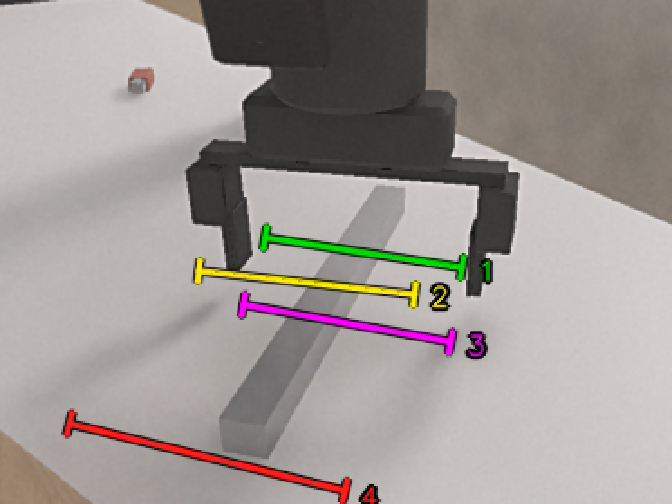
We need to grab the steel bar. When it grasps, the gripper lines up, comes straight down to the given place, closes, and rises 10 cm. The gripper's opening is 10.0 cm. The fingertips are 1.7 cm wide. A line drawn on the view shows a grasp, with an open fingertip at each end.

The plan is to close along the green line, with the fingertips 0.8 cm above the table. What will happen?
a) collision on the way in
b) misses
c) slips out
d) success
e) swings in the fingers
d
